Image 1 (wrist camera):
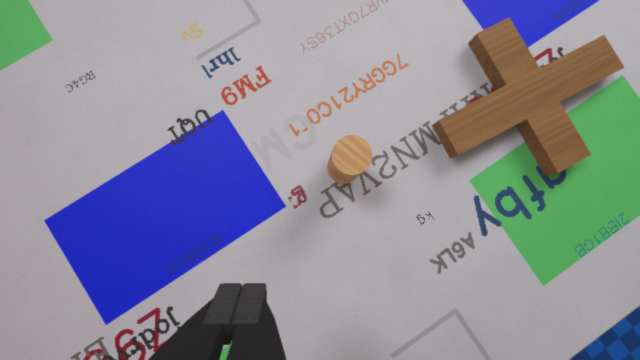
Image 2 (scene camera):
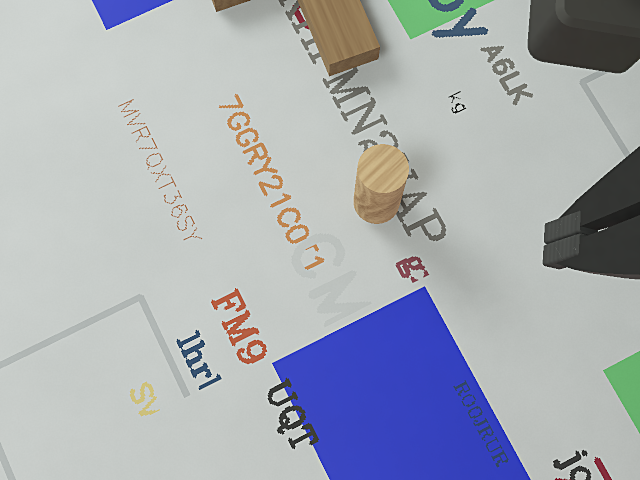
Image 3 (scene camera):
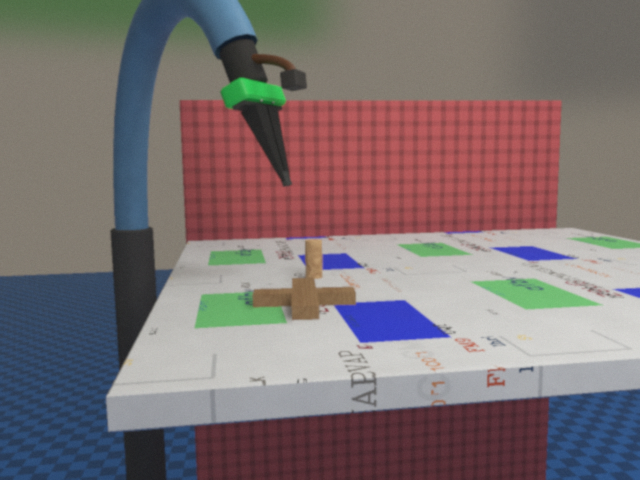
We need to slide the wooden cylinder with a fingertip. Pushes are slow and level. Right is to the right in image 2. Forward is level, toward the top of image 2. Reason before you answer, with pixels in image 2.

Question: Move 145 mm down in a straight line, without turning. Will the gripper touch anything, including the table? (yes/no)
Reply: Path of the gripper's tip: (552, 246) to (487, 315)
Height above the table: 125 mm to -19 mm
After 125 mm, a finger hits the table at (501, 307).
Answer: yes
